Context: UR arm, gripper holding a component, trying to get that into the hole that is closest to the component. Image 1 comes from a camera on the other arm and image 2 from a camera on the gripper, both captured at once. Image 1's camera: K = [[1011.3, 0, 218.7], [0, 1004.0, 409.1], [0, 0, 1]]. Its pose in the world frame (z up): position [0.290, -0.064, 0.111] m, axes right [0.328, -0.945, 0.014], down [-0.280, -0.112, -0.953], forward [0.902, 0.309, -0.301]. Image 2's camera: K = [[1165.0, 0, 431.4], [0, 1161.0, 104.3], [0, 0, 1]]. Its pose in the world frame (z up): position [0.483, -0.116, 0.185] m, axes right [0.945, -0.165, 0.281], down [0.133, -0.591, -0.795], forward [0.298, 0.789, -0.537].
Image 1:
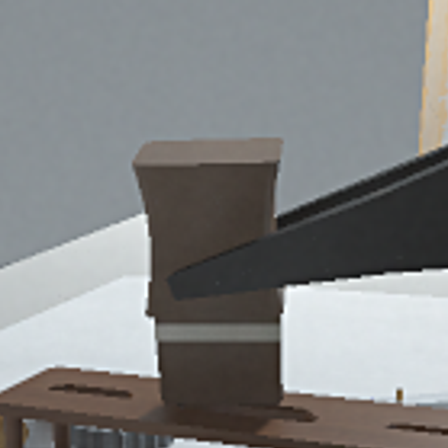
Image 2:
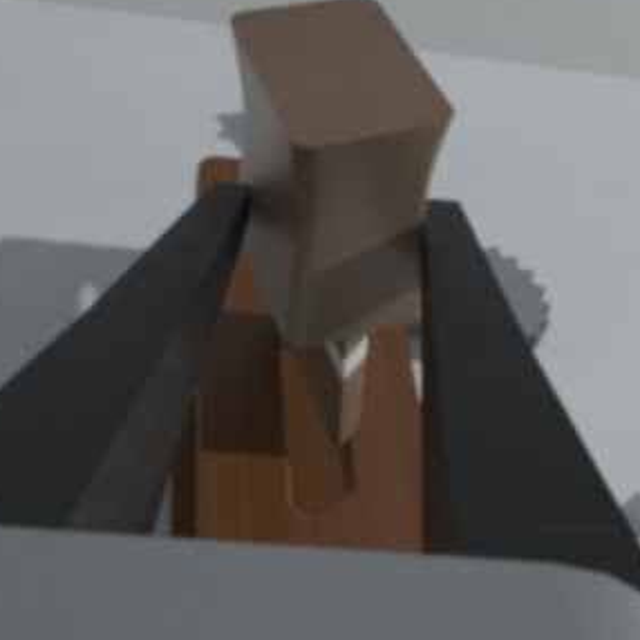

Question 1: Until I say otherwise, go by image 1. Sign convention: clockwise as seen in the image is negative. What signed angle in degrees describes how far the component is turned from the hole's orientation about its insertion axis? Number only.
13.6
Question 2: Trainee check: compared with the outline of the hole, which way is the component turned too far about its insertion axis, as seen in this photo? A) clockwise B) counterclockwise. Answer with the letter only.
B
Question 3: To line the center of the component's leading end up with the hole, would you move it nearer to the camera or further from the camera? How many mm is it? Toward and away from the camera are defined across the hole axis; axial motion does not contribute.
3.6 mm nearer
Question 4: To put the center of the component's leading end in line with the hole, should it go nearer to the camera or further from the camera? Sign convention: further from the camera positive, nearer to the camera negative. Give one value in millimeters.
-3.6
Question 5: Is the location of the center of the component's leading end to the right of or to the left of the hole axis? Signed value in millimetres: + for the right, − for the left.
-7.0
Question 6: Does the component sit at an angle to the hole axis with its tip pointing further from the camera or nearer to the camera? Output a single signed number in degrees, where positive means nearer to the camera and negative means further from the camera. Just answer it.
-10.6
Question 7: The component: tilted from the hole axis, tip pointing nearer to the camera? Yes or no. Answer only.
No
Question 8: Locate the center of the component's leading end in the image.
[222, 399]
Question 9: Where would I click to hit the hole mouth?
[249, 408]
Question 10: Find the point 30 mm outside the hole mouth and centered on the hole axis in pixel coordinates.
[251, 295]
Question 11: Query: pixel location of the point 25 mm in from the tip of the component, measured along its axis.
[217, 312]
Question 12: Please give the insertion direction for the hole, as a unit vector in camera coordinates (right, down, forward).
[-0.01, 0.95, 0.30]
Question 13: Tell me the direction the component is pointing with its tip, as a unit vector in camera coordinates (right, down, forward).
[0.05, 0.88, 0.47]
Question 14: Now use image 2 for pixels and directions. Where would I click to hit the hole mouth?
[314, 418]
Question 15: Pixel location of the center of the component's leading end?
[320, 377]
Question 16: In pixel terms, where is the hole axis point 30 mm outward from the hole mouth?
[359, 291]
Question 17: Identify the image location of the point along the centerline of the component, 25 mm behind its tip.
[325, 273]
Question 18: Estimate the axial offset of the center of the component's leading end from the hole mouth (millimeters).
1.3
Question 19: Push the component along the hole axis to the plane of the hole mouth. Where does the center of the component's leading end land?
[318, 382]
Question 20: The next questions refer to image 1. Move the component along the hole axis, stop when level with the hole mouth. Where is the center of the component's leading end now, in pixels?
[222, 404]
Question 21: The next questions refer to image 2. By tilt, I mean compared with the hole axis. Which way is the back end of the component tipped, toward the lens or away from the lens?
Toward the lens
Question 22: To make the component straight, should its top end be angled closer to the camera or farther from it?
It should be angled farther from the camera.
